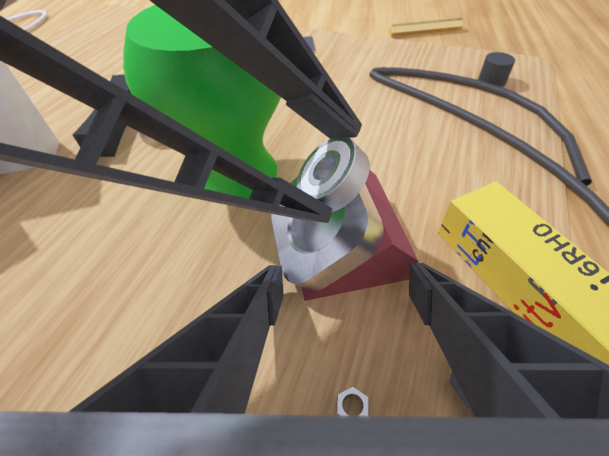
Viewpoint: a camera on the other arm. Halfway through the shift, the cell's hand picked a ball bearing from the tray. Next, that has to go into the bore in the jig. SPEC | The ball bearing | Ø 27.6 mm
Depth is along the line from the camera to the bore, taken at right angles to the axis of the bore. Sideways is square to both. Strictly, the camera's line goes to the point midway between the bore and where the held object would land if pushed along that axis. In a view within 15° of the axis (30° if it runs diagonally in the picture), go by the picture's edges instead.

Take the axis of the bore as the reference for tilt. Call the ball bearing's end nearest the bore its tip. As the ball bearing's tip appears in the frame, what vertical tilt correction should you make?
Tip tilted up
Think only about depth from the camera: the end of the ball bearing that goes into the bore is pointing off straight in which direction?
Toward the camera
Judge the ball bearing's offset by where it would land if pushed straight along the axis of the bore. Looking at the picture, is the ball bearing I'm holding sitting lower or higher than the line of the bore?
higher
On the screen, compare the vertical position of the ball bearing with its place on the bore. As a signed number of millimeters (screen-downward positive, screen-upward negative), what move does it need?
+17.0 mm
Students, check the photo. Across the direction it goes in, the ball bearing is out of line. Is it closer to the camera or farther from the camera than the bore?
Closer
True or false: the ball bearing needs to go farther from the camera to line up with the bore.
True
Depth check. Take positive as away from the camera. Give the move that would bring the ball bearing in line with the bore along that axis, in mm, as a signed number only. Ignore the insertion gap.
+4.0
